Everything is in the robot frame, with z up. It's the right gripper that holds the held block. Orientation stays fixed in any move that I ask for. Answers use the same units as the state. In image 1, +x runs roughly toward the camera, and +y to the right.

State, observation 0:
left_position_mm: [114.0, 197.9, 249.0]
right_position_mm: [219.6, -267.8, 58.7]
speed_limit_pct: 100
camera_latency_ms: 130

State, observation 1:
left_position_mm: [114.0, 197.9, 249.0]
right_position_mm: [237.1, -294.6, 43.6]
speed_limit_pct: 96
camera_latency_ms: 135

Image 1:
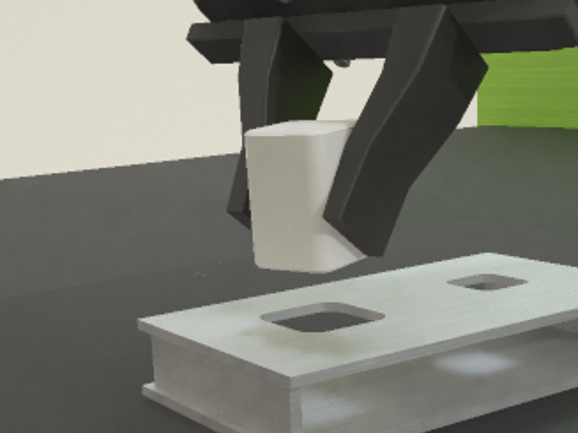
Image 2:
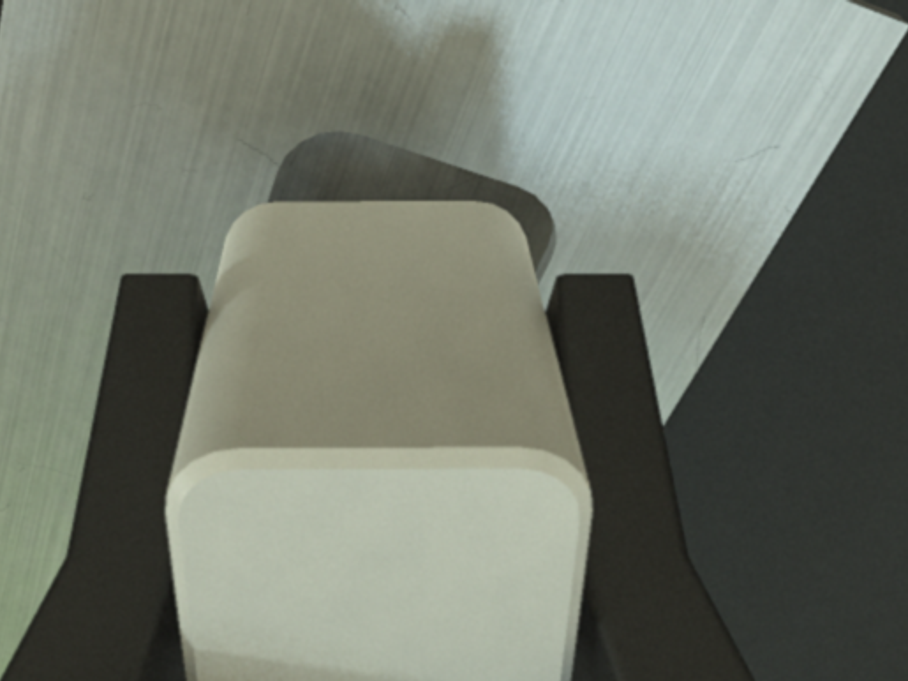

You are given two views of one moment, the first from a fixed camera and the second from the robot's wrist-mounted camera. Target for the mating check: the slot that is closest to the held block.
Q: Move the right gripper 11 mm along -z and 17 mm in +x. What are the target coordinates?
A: [254.1, -294.6, 32.6]
